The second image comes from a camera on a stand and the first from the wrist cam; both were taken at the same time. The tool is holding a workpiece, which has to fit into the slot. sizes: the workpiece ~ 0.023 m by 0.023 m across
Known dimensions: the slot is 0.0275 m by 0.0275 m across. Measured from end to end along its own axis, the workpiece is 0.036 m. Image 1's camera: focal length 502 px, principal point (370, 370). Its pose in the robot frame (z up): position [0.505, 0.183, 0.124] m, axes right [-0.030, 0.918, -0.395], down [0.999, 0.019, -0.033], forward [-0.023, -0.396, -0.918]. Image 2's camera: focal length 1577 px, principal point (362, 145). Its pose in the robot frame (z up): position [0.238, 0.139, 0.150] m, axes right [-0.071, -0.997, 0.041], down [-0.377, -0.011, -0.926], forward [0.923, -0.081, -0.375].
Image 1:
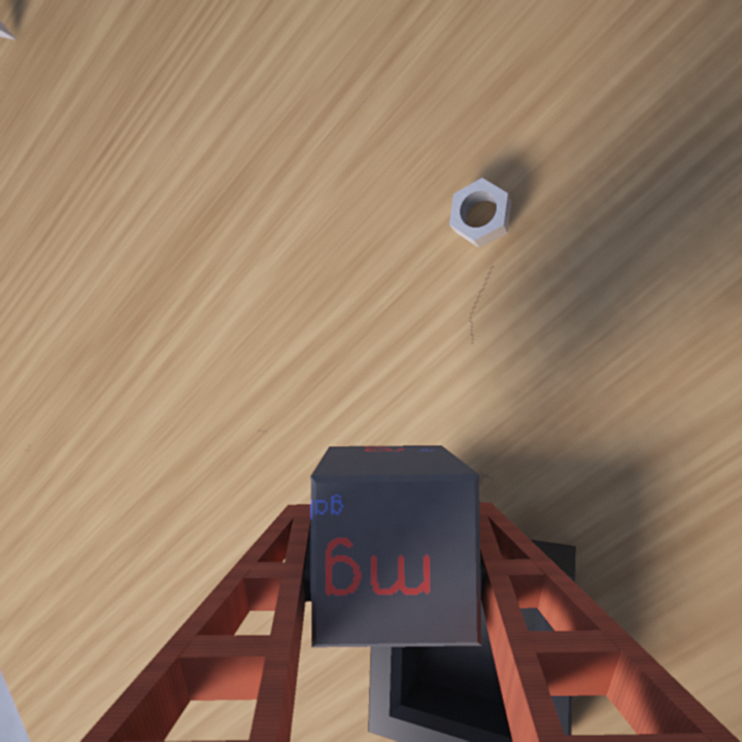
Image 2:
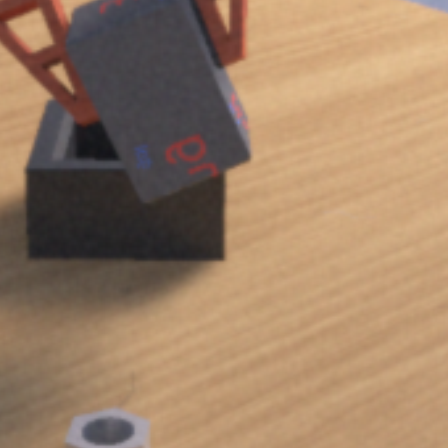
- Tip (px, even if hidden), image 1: (385, 501)
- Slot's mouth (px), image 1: (462, 661)
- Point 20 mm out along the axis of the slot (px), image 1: (435, 720)
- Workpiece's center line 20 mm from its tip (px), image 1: (390, 529)
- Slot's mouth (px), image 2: (131, 132)
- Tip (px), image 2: (197, 161)
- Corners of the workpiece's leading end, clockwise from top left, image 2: (149, 161), (245, 121), (249, 161), (147, 203)
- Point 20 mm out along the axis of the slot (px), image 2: (130, 46)
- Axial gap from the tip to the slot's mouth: 6.8 mm
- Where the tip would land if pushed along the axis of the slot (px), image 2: (197, 192)
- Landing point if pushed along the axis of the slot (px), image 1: (397, 494)

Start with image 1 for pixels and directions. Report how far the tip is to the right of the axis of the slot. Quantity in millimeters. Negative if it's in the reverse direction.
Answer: -14.1

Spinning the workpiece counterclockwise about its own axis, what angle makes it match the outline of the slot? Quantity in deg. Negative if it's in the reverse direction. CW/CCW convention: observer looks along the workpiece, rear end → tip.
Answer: -2

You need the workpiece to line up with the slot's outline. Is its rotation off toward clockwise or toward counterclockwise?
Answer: It's off toward counterclockwise.

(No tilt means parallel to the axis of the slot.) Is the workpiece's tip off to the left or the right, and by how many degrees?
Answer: The left, 24°

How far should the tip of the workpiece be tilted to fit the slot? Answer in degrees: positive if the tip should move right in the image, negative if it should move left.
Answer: +24°

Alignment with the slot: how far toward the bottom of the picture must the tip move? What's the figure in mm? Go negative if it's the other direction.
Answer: 32.5

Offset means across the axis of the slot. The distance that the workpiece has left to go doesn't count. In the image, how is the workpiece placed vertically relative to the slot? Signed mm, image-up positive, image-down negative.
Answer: +32.5 mm
